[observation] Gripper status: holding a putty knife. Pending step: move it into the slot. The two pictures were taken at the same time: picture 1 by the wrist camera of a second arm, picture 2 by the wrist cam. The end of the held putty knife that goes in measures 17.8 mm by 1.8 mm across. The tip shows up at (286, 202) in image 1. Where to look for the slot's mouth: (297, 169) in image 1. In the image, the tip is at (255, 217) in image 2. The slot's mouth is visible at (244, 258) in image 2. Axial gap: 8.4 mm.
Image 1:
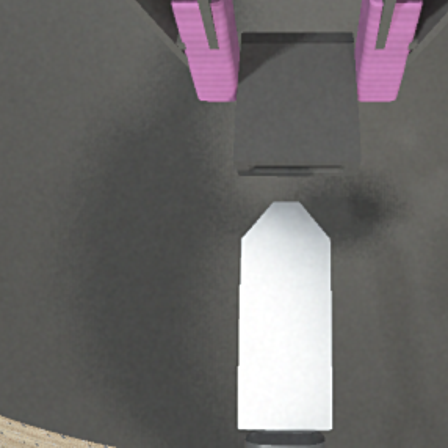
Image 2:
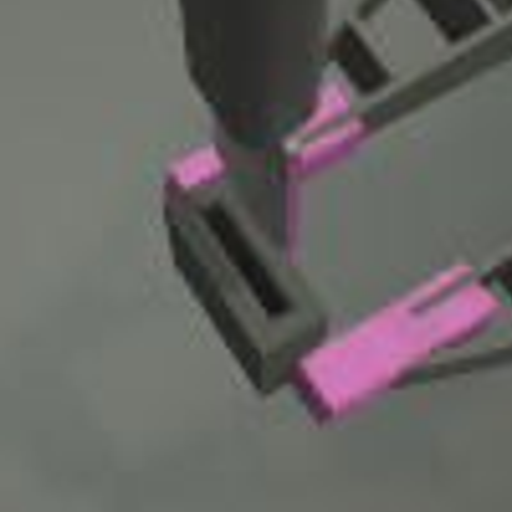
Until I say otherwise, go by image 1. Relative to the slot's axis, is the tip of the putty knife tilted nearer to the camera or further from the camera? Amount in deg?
0°

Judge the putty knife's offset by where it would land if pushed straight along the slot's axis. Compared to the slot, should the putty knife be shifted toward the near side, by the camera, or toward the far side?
Toward the far side, 3.2 mm.

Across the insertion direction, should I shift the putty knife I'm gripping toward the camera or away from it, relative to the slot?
I should shift it away from the camera.

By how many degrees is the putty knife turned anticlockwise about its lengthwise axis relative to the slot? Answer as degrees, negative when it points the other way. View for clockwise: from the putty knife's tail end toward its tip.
0

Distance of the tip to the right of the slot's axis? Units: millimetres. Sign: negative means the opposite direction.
-2.3

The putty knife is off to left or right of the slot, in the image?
Left

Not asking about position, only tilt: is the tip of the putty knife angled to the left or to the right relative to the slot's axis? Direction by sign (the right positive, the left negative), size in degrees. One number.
0

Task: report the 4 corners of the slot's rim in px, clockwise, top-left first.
(252, 166), (341, 166), (340, 171), (254, 171)

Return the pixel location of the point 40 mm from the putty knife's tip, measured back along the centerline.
(285, 394)

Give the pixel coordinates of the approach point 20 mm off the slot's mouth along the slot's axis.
(297, 259)

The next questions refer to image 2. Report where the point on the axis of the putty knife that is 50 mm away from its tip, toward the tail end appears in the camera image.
(252, 79)

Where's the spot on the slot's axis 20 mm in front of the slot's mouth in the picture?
(242, 216)

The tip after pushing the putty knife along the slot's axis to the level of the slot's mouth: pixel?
(255, 234)

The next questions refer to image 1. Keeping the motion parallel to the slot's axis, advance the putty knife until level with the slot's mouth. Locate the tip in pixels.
(286, 164)
